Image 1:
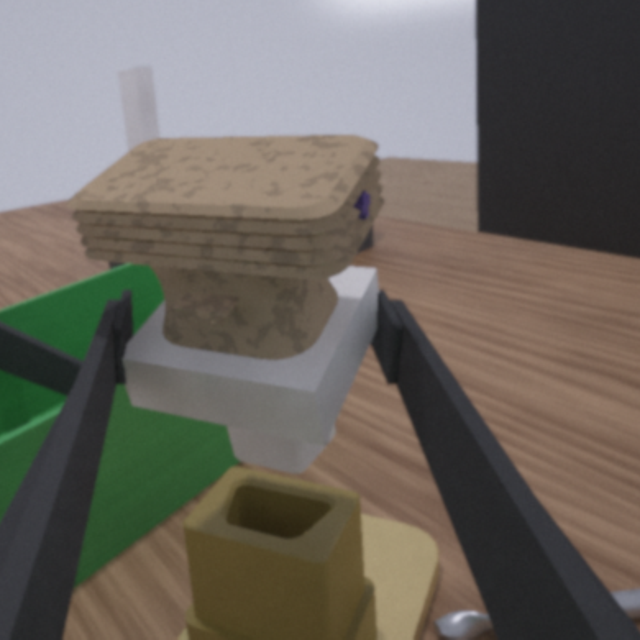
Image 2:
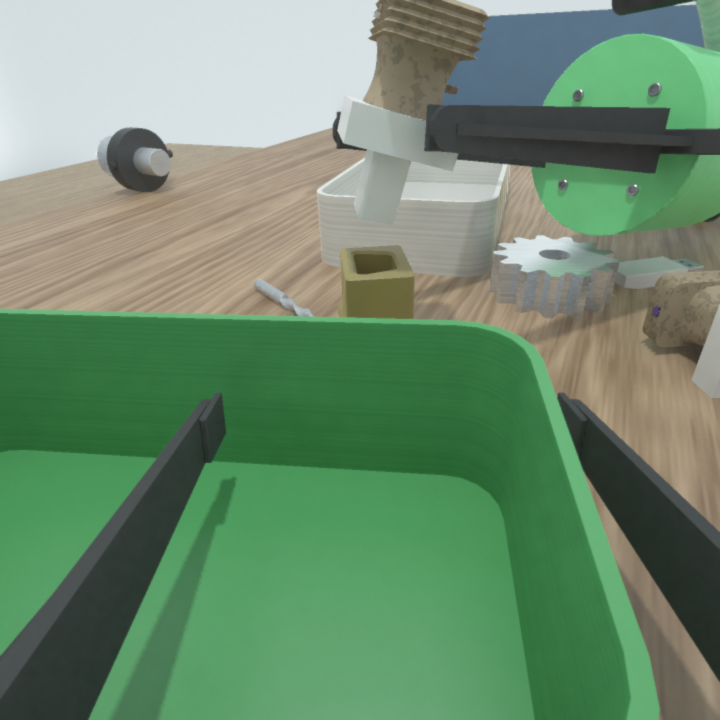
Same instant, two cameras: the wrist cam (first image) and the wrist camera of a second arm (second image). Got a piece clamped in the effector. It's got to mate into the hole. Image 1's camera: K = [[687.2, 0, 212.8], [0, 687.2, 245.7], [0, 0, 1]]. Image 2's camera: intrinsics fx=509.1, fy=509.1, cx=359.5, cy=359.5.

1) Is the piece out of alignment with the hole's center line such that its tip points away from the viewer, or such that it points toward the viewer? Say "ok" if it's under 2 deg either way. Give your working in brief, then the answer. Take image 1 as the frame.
If it were straight, the piece would be seen about 60° from end-on
It's seen about 45° from end-on
Its back end leans 60 - 45 = 15° toward the viewer, so its tip points away from the viewer
=> away
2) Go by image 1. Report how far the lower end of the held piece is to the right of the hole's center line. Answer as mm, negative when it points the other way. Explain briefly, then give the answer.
Tip at [279, 444], hole at [272, 507]
Gap along the axis ≈ 15.2 mm
Pushed straight in, it lands at [284, 510]
Its miss has a component of 12.5 px to the right
Scale that way ≈ 4.87 px/mm
Offset = 12.5 / 4.87 = 2.6 mm
=> 2.6
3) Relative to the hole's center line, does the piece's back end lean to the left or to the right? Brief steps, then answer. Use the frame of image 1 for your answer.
Tip at [279, 444]
50 mm back along its center line: [230, 227]
If it were straight, that would be at [257, 198]
The difference has a component of 28.7 px to the left
At about 5.77 px/mm, that's 28.7 / 5.77 = 5.0 mm
Its back end leans asin(5.0 / 50) = 6° that way, so its tip points to the right
=> left
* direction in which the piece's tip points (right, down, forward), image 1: [0.21, 0.85, 0.48]
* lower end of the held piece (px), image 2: [373, 215]
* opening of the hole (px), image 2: [375, 260]
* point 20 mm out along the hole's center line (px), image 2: [374, 203]
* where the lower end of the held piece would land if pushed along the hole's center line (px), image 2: [374, 258]
